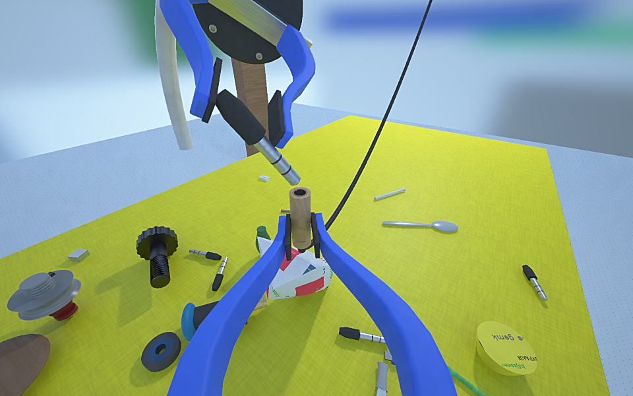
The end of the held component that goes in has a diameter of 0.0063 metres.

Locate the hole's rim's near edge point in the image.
[300, 195]
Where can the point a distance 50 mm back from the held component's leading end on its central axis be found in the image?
[220, 96]
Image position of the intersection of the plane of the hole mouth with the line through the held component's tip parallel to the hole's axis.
[297, 200]
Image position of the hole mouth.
[299, 192]
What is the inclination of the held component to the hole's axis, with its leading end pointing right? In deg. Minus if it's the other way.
32
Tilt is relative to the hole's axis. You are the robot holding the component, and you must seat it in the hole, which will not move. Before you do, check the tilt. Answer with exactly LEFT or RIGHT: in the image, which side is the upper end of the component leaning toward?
LEFT
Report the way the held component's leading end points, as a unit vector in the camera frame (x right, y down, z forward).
[0.51, 0.58, 0.63]
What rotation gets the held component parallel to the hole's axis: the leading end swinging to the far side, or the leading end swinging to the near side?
Near side
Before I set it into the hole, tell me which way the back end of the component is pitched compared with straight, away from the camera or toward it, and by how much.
Toward the camera by 11°
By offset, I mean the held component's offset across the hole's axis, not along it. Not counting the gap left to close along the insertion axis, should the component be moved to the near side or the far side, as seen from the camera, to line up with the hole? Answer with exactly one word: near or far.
far
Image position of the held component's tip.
[296, 181]
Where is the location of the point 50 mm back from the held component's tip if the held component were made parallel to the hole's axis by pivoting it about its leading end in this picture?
[291, 67]
